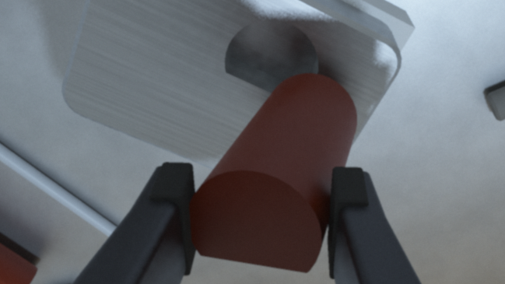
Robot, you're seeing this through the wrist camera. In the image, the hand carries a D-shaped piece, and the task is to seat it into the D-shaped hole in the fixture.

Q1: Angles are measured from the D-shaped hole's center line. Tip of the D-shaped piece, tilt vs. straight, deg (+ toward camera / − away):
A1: -5°
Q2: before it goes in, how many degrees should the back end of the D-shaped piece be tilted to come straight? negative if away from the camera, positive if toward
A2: -5°
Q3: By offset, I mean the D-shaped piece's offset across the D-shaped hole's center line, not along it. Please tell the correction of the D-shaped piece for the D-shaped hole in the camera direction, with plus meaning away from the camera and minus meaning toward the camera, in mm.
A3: -15.7 mm
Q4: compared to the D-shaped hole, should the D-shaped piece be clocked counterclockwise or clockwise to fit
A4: clockwise
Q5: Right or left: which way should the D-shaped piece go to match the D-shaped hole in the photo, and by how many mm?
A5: Left, 15.4 mm
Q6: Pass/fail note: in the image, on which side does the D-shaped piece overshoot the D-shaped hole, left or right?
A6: Right
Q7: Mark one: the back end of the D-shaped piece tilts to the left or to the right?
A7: left
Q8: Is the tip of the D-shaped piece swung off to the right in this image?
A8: Yes.
